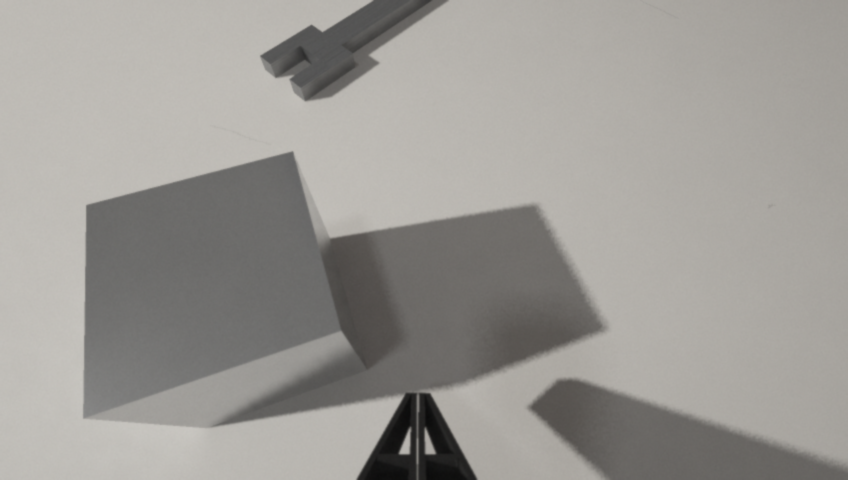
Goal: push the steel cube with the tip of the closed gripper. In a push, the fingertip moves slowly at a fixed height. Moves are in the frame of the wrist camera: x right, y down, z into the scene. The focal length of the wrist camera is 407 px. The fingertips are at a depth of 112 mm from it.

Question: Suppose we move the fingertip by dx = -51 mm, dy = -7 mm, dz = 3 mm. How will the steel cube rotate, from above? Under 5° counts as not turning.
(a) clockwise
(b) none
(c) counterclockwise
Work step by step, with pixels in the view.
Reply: The push goes from (417, 408) to (239, 377).
In the view, it goes mostly left.
The center of mass is at (246, 299).
The push's line passes below the center of mass.
Pushing left, below the center of mass, turns it clockwise.
Answer: a
